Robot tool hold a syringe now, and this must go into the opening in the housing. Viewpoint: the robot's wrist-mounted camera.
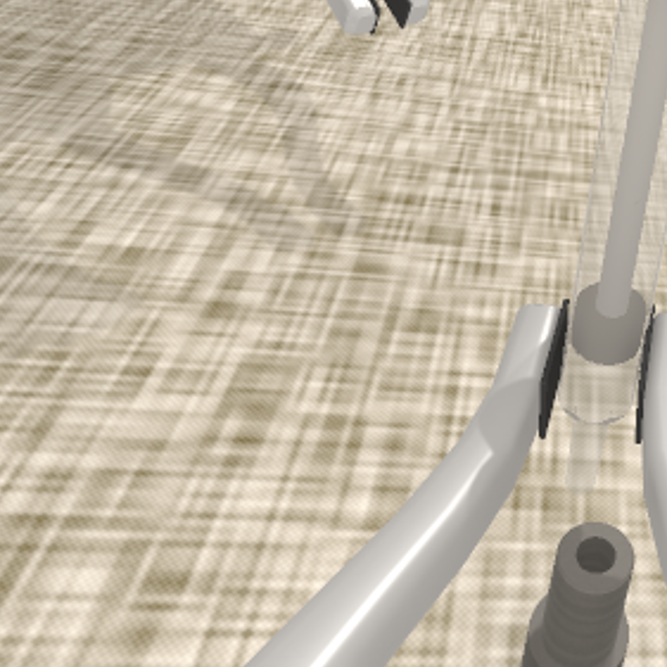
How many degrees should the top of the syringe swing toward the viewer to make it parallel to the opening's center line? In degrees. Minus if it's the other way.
-3
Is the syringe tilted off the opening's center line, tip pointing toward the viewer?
No
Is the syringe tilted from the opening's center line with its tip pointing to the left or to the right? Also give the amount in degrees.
Right, 1 degree
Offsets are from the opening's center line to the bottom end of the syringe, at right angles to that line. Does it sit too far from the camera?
Yes.
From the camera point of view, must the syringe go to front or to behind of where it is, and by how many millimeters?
To front, 5.4 mm
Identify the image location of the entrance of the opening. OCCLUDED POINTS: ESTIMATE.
(596,554)
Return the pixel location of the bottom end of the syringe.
(580,482)
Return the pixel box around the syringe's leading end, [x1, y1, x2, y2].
[565, 470, 594, 495]
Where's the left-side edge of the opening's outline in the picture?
(576,551)
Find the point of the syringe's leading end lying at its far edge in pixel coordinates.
(582,470)
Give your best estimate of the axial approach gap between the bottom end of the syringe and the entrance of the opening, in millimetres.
7.8 mm
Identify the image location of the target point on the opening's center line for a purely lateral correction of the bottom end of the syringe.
(604,517)
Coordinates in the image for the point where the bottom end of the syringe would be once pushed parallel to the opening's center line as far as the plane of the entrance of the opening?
(572,519)
